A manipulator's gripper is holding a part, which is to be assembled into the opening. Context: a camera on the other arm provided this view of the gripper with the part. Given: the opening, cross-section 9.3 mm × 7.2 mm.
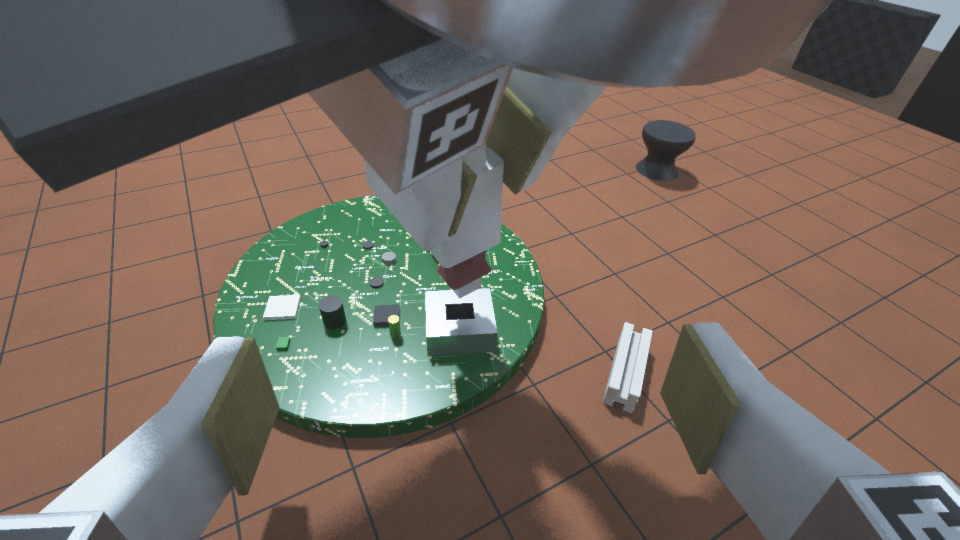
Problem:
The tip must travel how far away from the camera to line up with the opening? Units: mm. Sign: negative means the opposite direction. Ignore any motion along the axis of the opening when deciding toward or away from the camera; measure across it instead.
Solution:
-0.3

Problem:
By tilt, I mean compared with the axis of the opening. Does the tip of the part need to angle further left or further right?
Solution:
Further left

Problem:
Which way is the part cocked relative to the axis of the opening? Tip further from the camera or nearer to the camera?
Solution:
Further

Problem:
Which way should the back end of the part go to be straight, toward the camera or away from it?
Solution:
Away from the camera, by 7°.

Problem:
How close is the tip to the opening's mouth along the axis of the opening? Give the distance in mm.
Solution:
10.7 mm

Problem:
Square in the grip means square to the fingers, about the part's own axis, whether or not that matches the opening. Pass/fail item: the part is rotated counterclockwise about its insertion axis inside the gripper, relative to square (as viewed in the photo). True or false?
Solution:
False

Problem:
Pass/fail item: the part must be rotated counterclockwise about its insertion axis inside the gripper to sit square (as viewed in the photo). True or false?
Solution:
True

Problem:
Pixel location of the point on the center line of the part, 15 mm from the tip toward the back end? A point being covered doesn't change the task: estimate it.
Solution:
(463, 254)

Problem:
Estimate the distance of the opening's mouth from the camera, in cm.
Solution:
15.4 cm

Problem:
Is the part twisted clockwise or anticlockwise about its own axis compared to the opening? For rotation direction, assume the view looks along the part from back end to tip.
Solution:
Anticlockwise

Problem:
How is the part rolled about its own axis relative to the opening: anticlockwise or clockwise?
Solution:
Anticlockwise

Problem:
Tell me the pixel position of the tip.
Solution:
(465, 287)

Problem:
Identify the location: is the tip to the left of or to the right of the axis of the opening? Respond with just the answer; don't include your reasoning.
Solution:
Right

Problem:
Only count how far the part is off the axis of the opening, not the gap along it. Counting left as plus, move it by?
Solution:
1.6 mm

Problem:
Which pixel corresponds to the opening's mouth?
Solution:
(459, 311)

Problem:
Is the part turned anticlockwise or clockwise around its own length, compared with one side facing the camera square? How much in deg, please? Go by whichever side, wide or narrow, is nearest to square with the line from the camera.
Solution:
30° anticlockwise

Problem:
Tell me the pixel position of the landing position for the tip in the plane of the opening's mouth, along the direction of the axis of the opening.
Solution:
(464, 310)

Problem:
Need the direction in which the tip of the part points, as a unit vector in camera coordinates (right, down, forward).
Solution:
[0.01, 0.66, 0.75]
